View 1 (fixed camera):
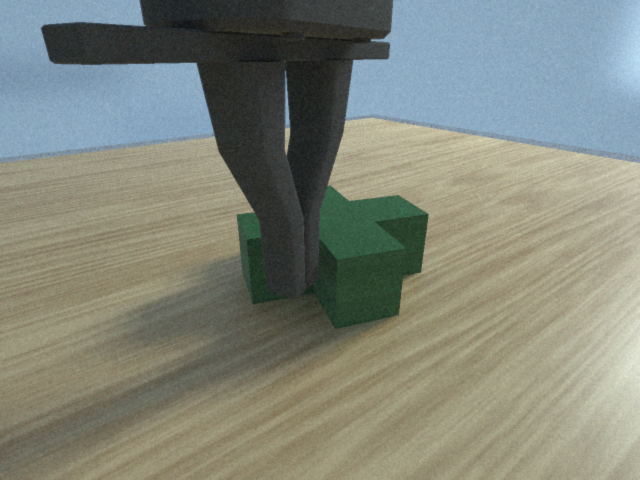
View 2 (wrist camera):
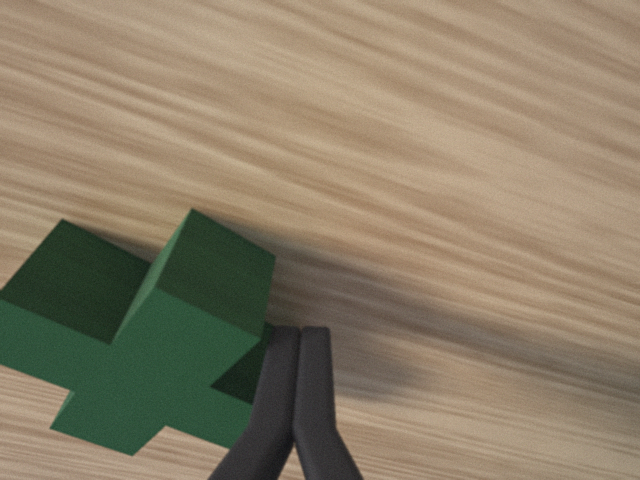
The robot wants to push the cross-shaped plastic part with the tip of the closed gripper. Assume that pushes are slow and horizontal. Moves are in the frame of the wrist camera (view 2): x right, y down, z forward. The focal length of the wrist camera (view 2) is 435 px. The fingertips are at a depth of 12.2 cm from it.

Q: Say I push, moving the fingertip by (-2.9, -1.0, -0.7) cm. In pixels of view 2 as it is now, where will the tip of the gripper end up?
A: (190, 307)

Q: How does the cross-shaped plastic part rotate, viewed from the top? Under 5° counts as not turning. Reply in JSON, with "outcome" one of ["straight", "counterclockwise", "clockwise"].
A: {"outcome": "counterclockwise"}
